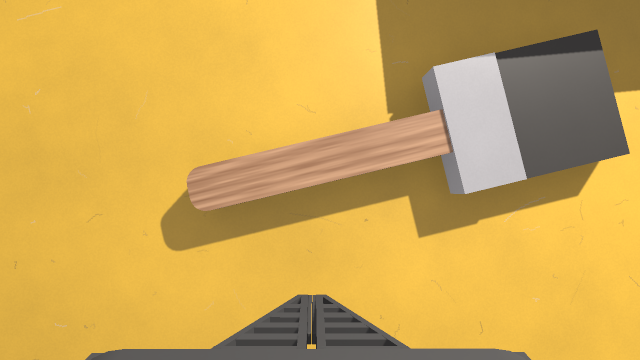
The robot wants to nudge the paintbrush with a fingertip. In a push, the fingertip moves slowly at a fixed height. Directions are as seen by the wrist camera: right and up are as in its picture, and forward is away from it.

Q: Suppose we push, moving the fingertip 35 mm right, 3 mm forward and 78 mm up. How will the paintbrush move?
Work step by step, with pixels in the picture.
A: The push goes from [312, 299] to [395, 112].
In the picture, it goes mostly up.
The center of mass is at [447, 131].
The push's line passes left of the center of mass.
Pushing up, left of the center of mass, turns it clockwise.
Answer: It slides, and turns clockwise by about 20° (seen from above).
